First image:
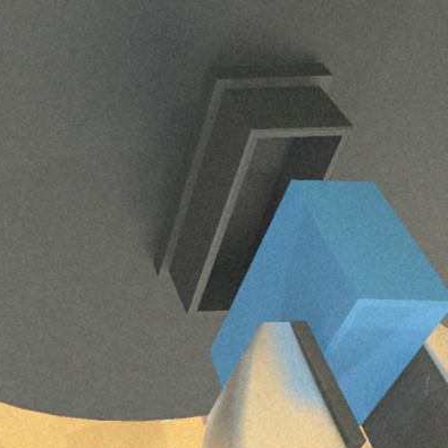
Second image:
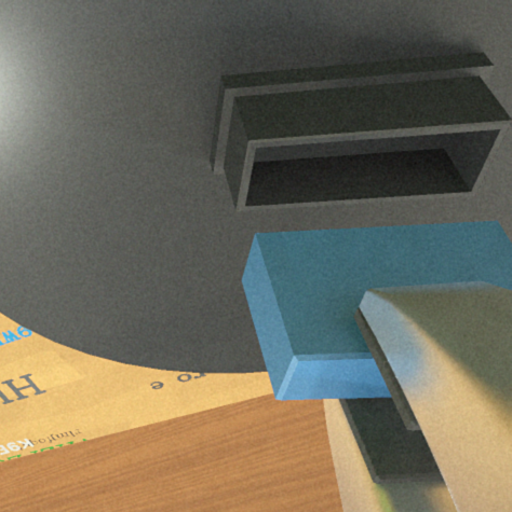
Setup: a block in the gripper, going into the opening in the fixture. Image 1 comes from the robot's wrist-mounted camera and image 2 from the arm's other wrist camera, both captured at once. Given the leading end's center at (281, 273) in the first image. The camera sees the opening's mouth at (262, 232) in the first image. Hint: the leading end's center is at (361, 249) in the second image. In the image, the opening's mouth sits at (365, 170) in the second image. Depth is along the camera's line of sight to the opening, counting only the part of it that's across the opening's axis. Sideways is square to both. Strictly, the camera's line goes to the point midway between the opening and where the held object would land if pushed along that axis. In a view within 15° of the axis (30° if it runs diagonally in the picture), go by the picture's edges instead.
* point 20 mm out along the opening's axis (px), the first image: (301, 299)
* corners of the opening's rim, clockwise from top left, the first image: (258, 137), (342, 135), (265, 309), (196, 311)
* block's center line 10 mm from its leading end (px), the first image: (300, 312)
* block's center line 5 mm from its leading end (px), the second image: (370, 268)
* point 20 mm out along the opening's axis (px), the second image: (398, 238)
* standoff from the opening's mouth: 17.9 mm
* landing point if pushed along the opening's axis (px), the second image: (335, 188)
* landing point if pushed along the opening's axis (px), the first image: (247, 214)
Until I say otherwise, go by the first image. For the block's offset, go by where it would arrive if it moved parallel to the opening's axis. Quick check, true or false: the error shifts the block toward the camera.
True
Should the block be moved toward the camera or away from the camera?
away from the camera
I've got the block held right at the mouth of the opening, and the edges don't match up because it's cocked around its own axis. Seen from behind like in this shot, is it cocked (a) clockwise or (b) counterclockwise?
a
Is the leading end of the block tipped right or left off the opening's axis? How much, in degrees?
3 degrees right
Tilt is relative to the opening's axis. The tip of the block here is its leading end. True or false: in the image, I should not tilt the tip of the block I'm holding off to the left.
False
